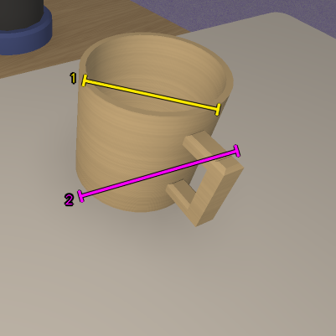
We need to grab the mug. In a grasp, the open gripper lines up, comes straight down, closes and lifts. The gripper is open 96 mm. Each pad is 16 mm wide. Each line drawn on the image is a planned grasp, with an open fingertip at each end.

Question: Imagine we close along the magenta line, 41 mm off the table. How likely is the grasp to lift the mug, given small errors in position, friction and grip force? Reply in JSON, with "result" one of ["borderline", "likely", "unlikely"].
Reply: {"result": "likely"}
